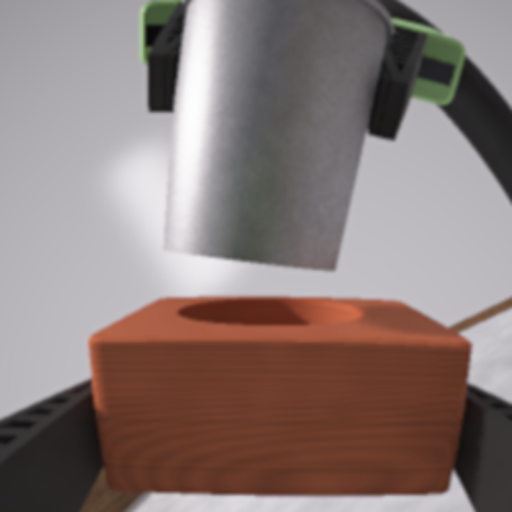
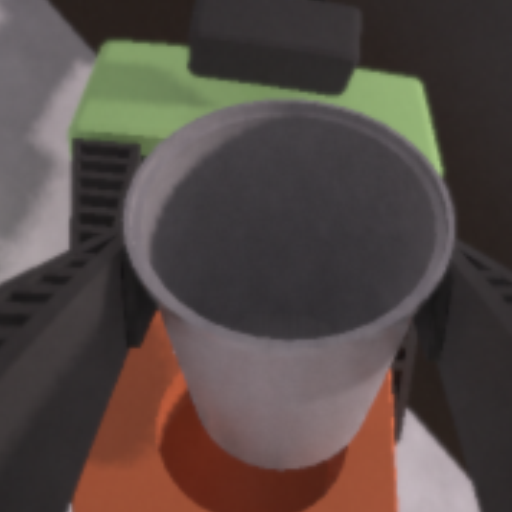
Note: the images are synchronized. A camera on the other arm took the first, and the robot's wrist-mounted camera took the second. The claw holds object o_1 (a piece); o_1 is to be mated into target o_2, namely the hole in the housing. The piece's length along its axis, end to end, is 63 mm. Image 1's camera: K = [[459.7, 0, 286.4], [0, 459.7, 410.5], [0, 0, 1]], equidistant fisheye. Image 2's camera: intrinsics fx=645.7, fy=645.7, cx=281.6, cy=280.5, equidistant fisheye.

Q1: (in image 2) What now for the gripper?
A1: Tilt the piece's back end 7° right, pivoting on its tip. Shift the piece 3 mm left and 7 mm towards the camera. Then push it straight in.
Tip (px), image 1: (249, 257)
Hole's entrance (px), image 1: (270, 308)
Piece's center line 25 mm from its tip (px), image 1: (264, 157)
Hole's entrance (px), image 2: (253, 429)
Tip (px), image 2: (282, 385)
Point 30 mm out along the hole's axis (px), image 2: (269, 375)
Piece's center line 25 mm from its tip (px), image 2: (284, 331)
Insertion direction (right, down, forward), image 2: [-0.15, 0.57, 0.81]
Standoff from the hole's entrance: 14 mm
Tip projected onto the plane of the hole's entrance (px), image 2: (274, 408)
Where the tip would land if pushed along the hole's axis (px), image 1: (249, 312)
